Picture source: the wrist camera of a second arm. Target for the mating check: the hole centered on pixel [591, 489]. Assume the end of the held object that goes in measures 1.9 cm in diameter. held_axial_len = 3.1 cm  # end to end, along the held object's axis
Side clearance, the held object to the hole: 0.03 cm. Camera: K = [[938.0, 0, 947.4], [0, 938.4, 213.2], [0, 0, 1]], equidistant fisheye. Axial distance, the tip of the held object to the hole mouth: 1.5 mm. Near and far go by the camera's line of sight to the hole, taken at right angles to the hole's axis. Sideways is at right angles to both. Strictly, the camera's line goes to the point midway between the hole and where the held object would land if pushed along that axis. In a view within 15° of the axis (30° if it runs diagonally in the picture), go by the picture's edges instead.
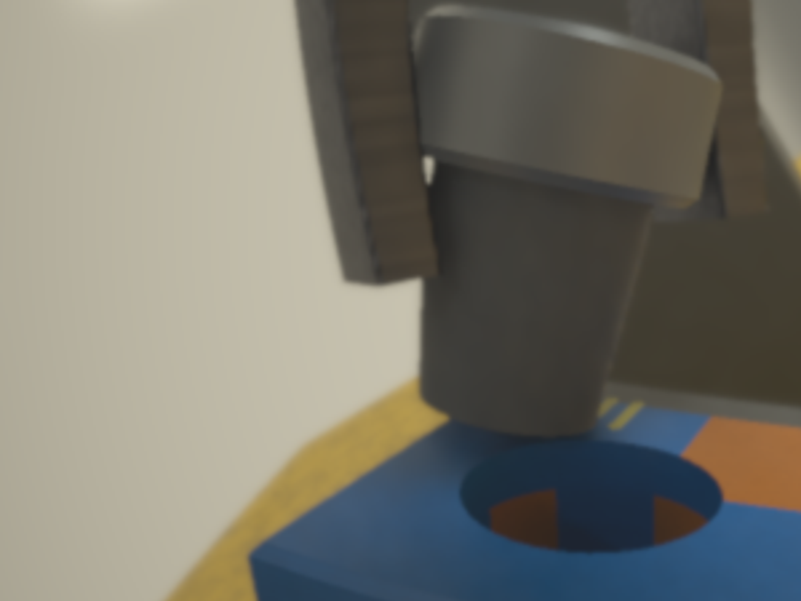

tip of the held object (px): (507, 406)
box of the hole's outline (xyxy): [460, 440, 722, 553]
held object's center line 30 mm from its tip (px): (570, 56)
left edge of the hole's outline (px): (459, 489)
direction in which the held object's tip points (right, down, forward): [-0.20, 0.98, -0.02]
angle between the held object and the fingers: 19°
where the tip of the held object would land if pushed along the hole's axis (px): (508, 422)
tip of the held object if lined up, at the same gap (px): (590, 471)

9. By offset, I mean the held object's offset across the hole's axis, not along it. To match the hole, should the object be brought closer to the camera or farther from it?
Closer

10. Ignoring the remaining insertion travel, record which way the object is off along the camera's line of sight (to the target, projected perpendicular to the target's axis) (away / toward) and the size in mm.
Away, 13.8 mm

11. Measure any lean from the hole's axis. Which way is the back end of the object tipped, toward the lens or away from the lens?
Away from the lens

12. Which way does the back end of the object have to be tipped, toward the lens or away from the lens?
Toward the lens

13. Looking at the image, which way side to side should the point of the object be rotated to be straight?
Right

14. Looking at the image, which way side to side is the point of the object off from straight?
Left
